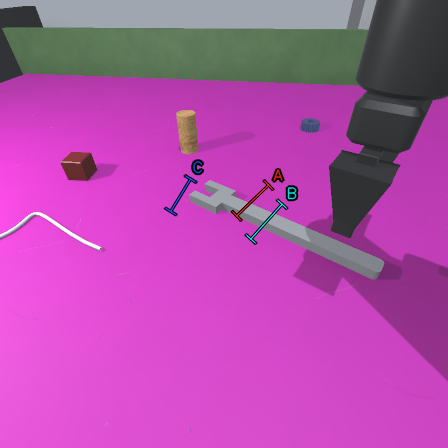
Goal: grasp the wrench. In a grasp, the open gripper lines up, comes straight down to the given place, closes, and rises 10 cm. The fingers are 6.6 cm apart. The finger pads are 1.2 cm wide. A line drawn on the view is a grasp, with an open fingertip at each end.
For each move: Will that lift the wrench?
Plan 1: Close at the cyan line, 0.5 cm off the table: Yes.
